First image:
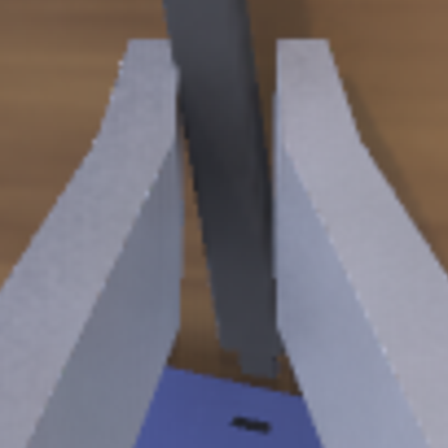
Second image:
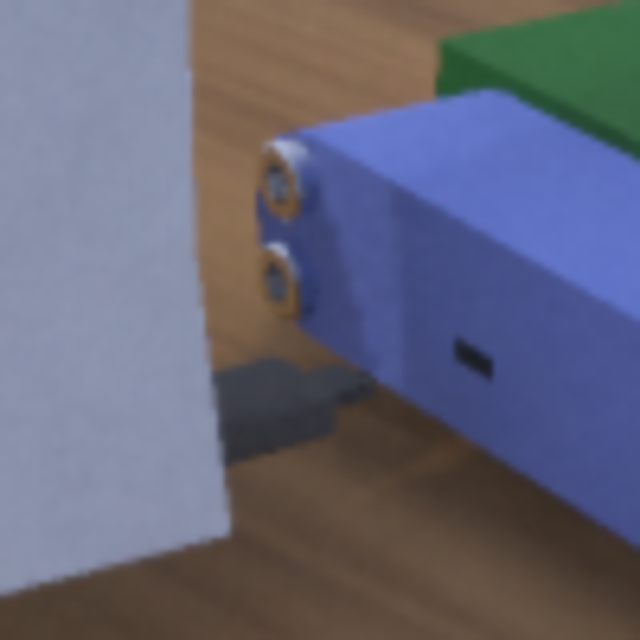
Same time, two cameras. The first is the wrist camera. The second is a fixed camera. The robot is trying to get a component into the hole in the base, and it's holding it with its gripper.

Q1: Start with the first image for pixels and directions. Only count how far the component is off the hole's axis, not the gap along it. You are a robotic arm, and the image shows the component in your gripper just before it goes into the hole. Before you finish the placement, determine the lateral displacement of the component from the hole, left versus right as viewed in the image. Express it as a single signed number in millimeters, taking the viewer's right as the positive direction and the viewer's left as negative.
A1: +1.2 mm
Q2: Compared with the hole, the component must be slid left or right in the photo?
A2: Left
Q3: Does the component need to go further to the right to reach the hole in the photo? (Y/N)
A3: N
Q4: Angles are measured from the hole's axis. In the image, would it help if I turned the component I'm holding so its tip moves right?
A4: No
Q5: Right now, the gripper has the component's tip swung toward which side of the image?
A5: Right
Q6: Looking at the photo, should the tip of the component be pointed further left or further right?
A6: It should be pointed further left.
